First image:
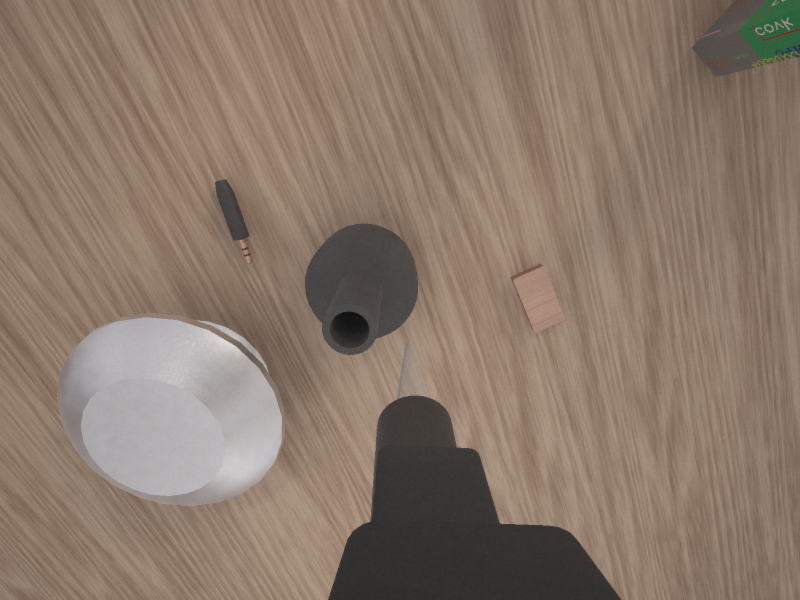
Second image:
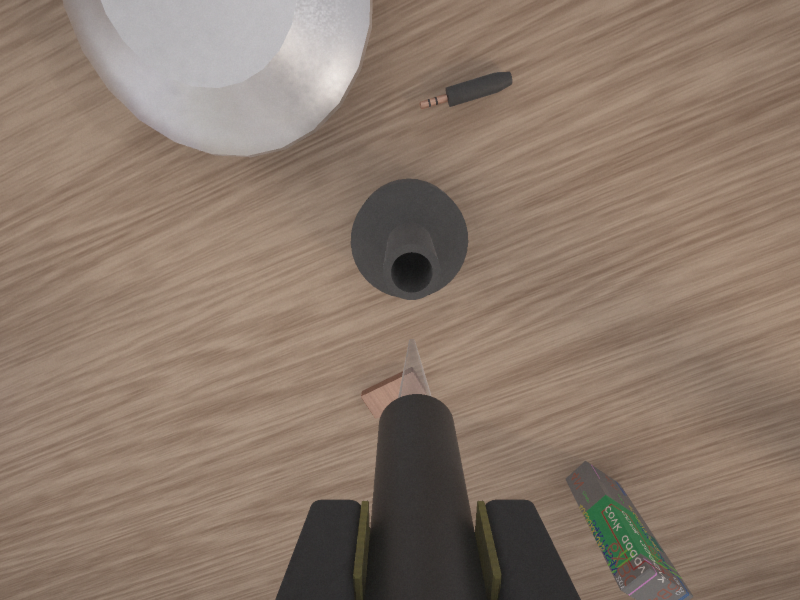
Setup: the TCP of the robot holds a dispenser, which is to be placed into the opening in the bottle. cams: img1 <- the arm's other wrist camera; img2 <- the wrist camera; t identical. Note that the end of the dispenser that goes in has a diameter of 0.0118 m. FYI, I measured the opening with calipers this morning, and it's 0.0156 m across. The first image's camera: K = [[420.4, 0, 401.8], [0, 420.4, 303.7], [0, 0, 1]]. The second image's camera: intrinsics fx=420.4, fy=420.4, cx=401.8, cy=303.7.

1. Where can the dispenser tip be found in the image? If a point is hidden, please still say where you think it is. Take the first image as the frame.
x=408, y=344
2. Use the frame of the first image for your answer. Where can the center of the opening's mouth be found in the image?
x=349, y=330
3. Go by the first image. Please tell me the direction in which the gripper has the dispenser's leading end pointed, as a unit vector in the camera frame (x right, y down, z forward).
[-0.01, -0.34, 0.94]
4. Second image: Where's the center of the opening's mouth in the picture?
x=411, y=272
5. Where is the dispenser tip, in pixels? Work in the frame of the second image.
x=411, y=341
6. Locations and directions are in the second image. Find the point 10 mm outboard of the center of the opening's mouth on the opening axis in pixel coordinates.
x=412, y=280
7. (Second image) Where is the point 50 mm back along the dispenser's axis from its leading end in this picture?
x=416, y=427
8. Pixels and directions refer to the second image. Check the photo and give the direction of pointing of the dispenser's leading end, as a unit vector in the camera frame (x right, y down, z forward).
[0.00, -0.35, 0.94]
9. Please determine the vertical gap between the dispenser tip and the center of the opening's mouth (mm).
11.2 mm
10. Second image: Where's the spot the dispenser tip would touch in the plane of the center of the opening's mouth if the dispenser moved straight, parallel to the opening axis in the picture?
x=411, y=329
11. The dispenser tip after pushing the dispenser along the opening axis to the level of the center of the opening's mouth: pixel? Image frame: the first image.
x=408, y=332
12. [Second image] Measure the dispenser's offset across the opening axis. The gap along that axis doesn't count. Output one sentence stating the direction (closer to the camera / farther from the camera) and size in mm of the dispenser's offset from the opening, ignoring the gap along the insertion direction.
The dispenser is 23.0 mm farther from the camera.
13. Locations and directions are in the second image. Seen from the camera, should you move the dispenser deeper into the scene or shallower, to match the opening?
Shallower
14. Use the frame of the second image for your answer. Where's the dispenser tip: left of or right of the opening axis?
Left
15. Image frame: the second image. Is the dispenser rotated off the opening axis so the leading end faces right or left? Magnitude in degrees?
0°
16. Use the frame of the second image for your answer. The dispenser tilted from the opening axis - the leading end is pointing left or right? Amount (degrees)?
0°
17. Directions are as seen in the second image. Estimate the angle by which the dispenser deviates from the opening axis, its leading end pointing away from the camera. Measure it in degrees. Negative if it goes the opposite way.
-1
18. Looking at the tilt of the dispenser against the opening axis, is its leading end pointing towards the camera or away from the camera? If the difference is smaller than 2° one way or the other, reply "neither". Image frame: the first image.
neither
